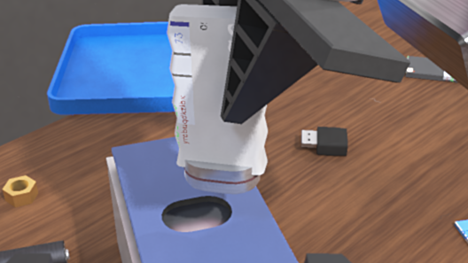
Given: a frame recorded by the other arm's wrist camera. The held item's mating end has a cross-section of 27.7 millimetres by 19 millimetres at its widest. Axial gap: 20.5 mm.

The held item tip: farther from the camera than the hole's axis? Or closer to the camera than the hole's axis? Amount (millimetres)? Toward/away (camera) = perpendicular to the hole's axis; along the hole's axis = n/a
Closer, 4.7 mm
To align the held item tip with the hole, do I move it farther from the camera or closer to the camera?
Farther
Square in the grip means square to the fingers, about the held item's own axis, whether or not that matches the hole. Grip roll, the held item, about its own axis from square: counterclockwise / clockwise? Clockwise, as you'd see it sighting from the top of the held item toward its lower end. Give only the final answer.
Clockwise
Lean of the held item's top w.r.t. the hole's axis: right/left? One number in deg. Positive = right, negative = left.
-0.9
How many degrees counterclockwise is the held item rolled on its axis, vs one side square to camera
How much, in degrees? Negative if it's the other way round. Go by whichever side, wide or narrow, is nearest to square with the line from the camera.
-14.0
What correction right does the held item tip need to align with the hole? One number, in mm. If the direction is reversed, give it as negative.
-9.9
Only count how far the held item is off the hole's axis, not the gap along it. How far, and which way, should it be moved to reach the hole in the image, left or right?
9.9 mm left
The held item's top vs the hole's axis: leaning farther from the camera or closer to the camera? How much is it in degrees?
Farther, 2.5°
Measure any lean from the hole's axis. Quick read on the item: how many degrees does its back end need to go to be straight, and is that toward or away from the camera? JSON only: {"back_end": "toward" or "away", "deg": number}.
{"back_end": "toward", "deg": 2.5}
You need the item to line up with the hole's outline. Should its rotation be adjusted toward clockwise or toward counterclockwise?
It should be adjusted toward counterclockwise.
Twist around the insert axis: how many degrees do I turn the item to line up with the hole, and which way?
29.5°, counterclockwise
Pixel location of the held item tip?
(222, 178)
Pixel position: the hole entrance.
(196, 213)
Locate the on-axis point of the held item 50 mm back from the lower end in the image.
(218, 52)
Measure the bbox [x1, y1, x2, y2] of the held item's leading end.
[187, 163, 258, 194]
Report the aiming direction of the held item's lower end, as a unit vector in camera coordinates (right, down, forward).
[0.06, 0.85, 0.52]
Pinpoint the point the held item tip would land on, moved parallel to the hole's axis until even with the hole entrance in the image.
(222, 220)
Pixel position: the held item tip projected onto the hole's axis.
(195, 171)
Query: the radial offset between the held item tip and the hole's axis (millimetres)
11.0 mm
